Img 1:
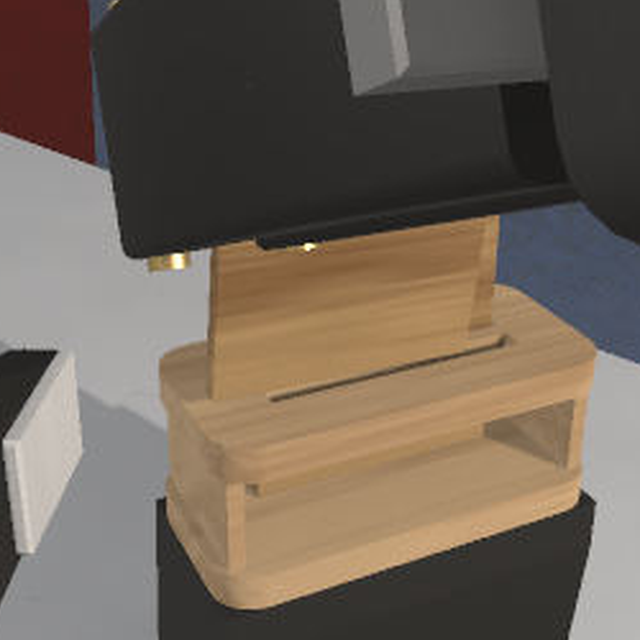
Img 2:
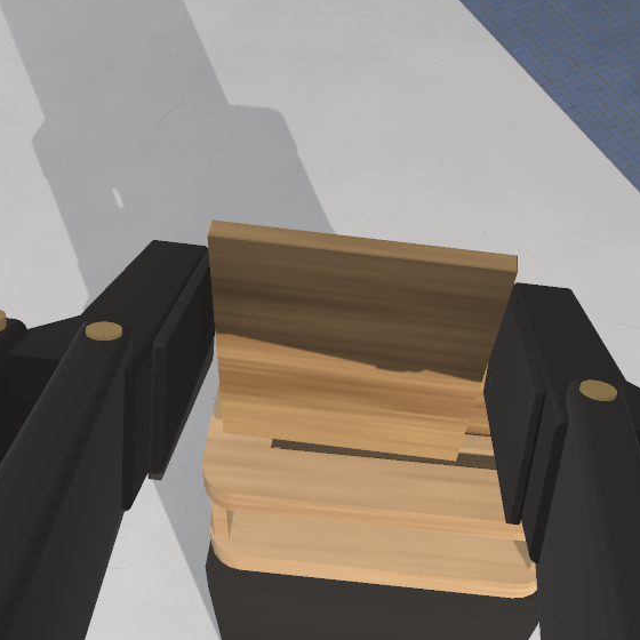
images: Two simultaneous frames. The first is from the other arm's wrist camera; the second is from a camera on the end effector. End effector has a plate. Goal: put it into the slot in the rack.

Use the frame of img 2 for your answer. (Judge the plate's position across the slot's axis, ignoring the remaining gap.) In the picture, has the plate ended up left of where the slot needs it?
Yes
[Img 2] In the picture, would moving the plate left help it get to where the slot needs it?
No
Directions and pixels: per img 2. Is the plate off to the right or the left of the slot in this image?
The left
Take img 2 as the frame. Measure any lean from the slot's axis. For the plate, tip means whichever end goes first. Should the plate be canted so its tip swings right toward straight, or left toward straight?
Right
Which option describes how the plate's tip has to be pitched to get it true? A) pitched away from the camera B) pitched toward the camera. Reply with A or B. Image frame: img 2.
B
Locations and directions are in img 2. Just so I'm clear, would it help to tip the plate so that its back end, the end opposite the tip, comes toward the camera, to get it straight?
No
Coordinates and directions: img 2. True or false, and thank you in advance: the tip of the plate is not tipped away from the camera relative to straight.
False
